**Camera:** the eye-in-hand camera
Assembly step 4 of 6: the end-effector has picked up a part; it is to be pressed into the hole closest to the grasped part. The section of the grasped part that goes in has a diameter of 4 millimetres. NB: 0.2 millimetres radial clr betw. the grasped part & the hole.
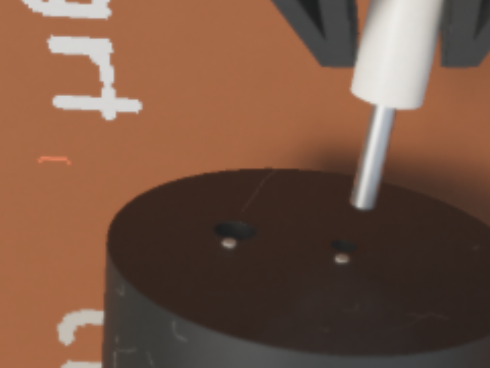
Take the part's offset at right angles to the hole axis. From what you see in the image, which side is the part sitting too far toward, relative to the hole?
The right

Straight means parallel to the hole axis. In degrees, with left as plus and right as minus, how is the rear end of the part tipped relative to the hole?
-4°

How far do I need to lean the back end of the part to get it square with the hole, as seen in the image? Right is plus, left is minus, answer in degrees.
-4°
